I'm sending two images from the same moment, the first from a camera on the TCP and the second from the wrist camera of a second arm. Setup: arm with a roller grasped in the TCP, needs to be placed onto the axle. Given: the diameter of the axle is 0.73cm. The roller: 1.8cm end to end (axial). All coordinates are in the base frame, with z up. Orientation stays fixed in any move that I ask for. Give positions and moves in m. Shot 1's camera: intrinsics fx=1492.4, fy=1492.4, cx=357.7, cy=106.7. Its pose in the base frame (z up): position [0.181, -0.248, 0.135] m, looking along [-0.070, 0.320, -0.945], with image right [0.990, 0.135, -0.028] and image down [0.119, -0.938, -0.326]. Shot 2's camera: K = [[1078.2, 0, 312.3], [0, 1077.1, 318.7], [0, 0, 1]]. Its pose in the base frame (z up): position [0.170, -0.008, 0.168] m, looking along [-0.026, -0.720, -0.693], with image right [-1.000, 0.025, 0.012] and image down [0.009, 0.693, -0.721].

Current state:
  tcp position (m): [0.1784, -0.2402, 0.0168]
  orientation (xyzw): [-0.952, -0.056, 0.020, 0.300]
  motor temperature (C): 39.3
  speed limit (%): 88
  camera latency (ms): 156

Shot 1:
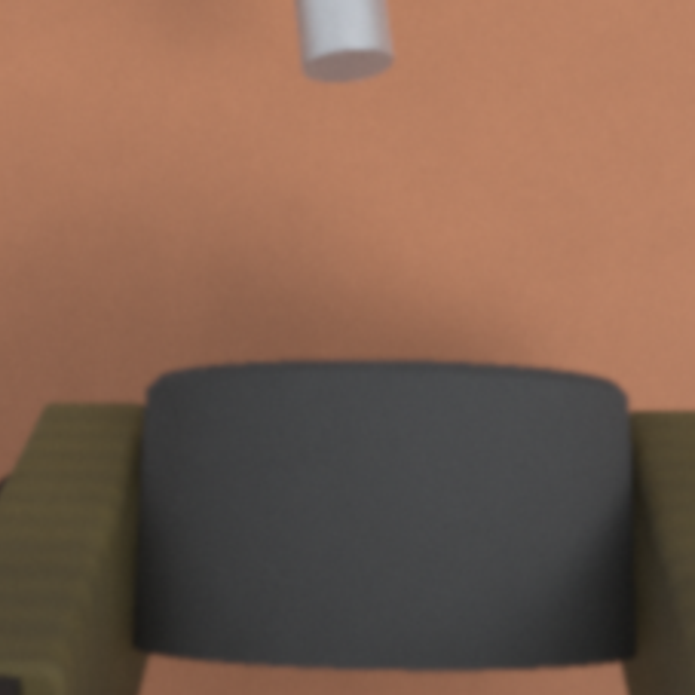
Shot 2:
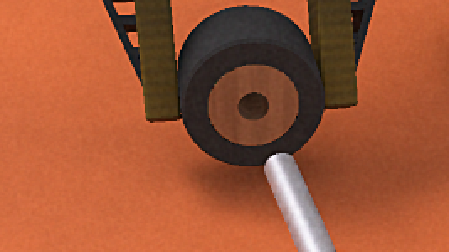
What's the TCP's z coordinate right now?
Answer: 0.0168
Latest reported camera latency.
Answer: 156 ms
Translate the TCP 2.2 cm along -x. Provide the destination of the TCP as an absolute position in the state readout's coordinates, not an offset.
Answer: [0.1564, -0.2402, 0.0168]
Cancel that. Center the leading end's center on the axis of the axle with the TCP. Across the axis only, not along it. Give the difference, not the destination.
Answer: [0.0000, 0.0000, -0.0001]
